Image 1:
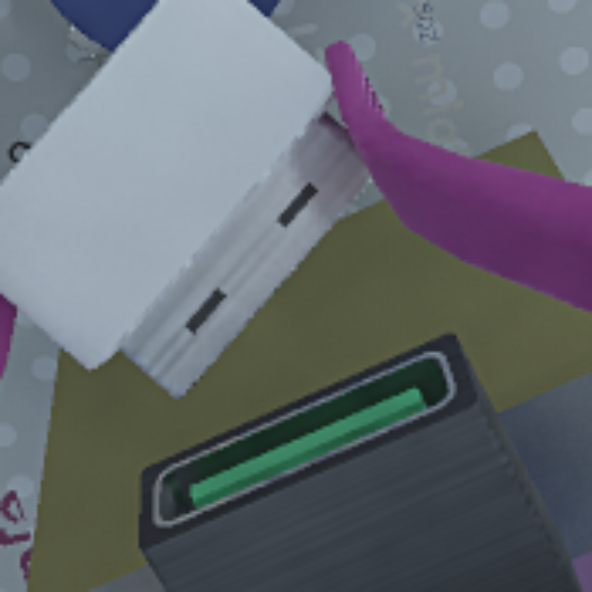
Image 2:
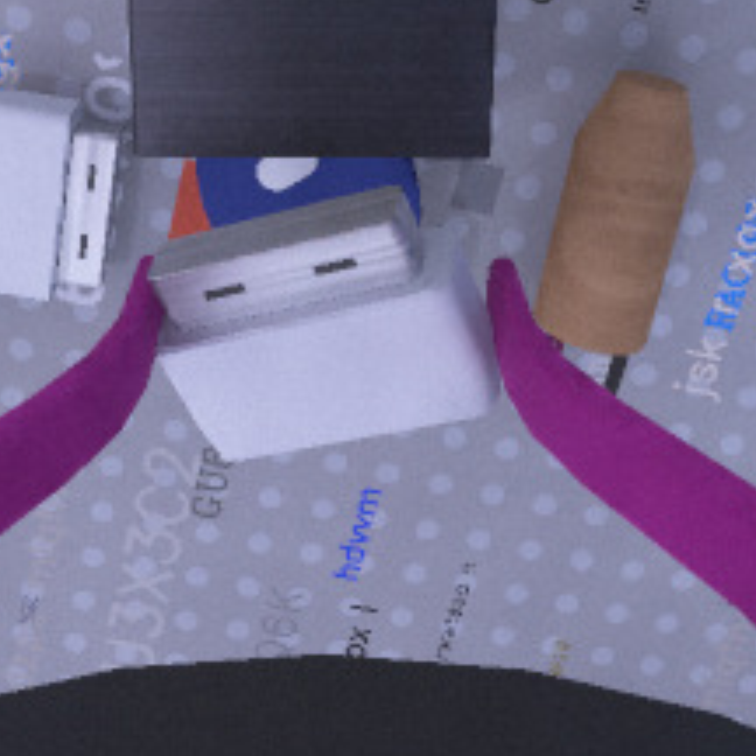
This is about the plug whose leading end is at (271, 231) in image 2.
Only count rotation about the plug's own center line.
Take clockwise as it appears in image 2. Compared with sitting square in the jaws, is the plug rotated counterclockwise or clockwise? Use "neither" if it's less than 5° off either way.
Clockwise
